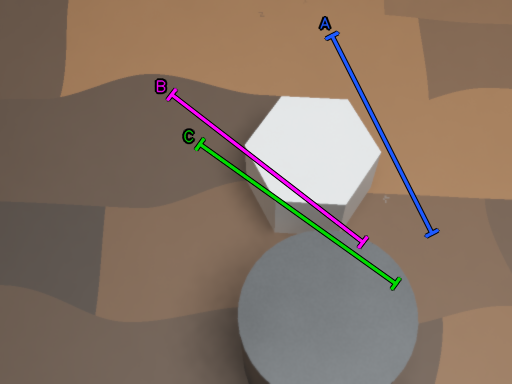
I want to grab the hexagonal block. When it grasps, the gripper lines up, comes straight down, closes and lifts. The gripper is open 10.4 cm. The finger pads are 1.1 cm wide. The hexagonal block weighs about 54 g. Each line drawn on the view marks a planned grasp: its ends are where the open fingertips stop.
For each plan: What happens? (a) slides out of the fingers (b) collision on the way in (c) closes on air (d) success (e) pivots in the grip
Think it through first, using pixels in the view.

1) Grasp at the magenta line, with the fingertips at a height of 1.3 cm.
Open fingertips: [171, 94] and [362, 242]
Way in: clear.
The fingers overlap it by 2.0 cm from their tips.
Width at the pads: 4.5 cm
Once gripped, the pads press on it head-on.
Weight: about 54 g
Center of mass: [310, 167], 1.1 cm horizontally from the middle of where it's gripped
The pads can hold that.
Answer: d
